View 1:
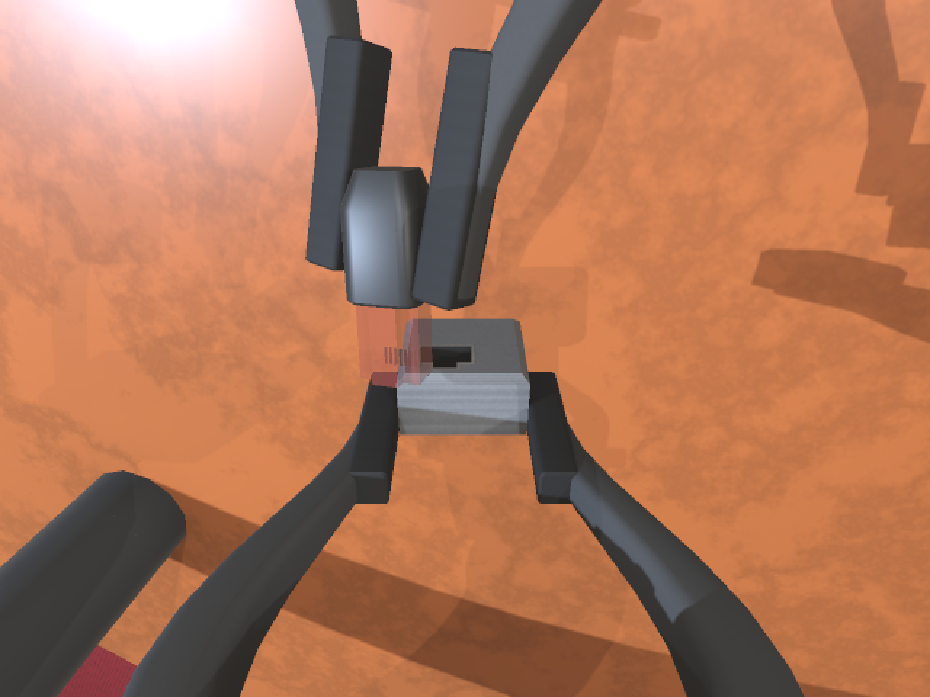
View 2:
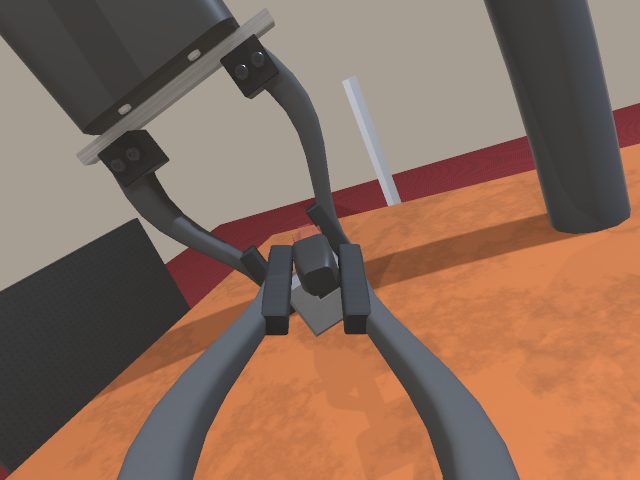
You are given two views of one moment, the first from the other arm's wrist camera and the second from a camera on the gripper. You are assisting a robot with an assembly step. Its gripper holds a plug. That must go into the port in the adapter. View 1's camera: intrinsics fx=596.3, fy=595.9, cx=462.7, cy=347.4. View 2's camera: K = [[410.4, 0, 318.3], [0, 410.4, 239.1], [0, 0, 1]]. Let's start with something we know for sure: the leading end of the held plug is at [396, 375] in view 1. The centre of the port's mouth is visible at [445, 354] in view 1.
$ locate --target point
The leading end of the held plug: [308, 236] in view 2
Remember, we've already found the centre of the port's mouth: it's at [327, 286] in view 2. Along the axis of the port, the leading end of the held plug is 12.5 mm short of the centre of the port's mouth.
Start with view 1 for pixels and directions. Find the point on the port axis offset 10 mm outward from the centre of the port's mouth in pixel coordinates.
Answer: [444, 317]
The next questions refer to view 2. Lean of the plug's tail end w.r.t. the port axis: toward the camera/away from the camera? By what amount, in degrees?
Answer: 9° away
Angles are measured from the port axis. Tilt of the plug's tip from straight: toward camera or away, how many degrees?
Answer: Toward, 9°
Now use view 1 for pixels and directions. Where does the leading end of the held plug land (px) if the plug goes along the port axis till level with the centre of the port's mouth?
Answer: [400, 427]
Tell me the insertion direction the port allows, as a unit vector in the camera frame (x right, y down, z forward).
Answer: [0.00, 0.85, 0.53]
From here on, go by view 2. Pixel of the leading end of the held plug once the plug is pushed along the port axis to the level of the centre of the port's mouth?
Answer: [307, 229]
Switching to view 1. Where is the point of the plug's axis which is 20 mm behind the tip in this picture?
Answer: [392, 269]
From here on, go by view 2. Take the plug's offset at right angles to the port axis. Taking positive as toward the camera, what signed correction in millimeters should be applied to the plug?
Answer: -27.4 mm
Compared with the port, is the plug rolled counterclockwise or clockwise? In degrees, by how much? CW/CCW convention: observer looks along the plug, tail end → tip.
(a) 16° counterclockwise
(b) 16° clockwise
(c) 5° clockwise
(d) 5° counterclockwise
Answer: b
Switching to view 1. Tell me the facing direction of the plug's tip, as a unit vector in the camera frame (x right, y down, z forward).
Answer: [0.00, 0.93, 0.36]
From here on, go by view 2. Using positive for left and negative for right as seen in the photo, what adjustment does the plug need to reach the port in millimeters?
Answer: -6.0 mm
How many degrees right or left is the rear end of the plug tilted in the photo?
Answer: 5° right.
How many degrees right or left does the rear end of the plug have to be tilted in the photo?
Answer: 5° left.
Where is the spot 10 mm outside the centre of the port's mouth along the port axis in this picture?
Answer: [328, 295]
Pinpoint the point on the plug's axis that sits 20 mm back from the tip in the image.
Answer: [314, 258]
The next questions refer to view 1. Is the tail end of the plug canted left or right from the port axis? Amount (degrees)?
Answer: 1° right
